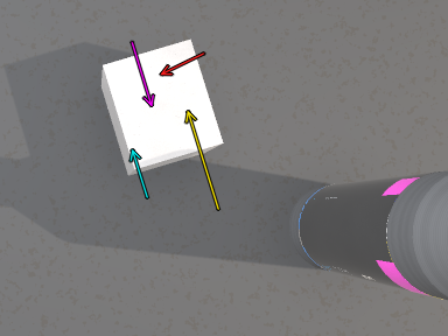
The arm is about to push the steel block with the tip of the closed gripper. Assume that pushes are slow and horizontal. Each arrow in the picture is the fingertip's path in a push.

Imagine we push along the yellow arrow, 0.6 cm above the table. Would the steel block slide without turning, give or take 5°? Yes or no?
No
